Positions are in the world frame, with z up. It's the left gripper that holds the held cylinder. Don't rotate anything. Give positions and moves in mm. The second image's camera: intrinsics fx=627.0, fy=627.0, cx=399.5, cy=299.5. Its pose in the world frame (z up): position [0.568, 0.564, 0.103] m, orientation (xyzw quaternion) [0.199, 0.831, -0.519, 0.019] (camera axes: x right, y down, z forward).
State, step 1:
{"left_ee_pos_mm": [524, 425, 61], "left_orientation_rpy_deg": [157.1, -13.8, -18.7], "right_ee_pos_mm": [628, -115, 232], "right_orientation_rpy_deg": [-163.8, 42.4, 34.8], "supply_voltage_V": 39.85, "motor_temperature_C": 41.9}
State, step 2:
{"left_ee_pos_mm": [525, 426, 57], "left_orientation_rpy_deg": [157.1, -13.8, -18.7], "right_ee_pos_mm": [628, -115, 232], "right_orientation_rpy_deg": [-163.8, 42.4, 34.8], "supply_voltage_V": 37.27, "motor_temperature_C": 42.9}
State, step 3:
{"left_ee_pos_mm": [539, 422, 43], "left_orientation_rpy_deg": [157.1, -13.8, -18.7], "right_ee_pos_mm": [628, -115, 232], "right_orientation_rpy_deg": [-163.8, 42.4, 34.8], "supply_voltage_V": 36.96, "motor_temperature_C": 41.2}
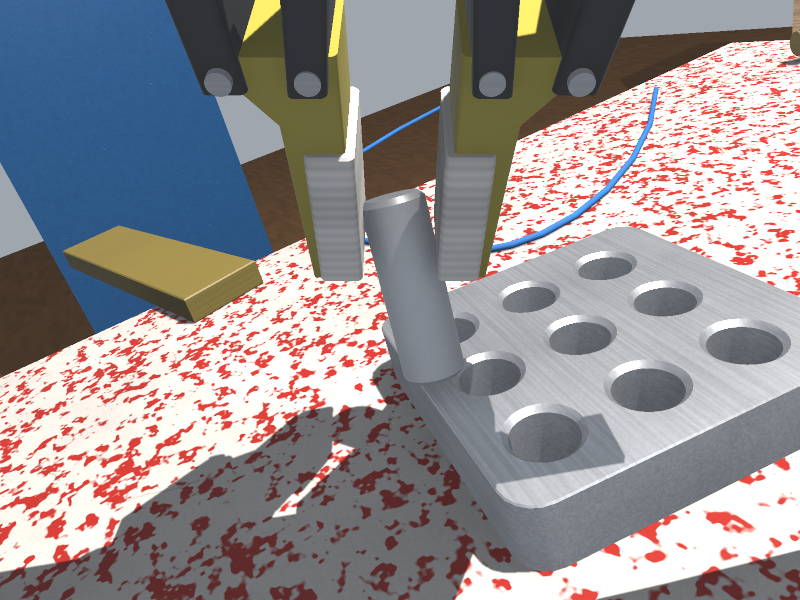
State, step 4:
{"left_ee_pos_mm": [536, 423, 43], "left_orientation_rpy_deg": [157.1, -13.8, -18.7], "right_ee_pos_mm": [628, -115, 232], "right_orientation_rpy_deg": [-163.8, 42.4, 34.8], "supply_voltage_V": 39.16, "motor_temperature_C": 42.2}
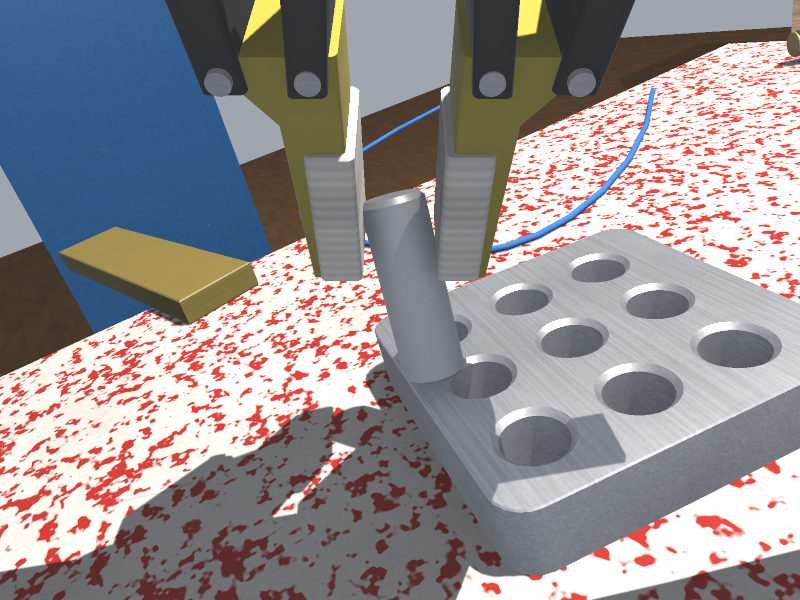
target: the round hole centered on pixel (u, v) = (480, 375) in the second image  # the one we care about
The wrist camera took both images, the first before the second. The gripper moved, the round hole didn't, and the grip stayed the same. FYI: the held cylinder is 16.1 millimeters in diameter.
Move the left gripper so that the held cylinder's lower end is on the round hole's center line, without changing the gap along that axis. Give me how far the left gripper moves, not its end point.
[-11, 2, 0]

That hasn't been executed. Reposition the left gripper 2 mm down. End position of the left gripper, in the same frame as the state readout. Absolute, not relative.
[536, 423, 41]
